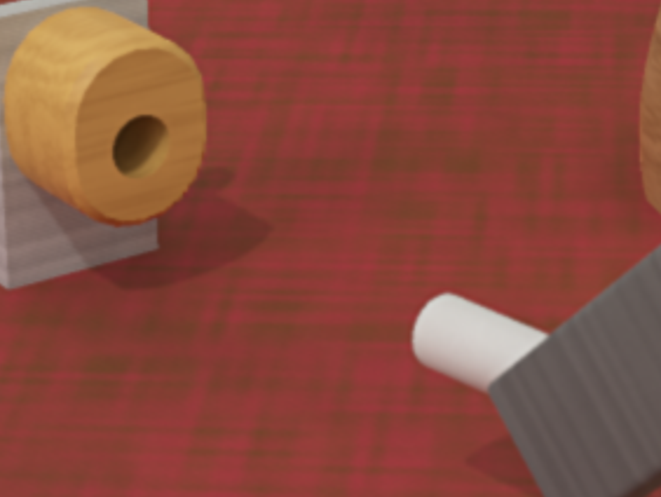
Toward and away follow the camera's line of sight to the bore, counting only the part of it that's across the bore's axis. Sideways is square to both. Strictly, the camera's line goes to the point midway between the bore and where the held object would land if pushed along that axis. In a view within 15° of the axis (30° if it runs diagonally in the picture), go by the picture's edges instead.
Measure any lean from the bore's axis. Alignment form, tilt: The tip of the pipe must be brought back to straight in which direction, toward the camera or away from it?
The tip must be brought back 5° away from the camera.
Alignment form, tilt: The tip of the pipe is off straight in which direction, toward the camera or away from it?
The tip is off straight by 5° toward the camera.
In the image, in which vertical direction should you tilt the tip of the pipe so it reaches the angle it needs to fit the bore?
Up
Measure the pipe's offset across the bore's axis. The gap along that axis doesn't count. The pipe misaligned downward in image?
Yes
